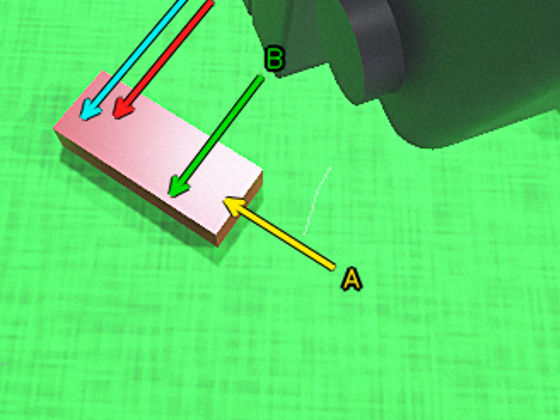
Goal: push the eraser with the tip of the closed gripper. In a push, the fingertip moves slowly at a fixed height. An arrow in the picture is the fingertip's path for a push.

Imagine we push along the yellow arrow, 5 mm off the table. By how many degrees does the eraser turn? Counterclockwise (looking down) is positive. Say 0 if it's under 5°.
0
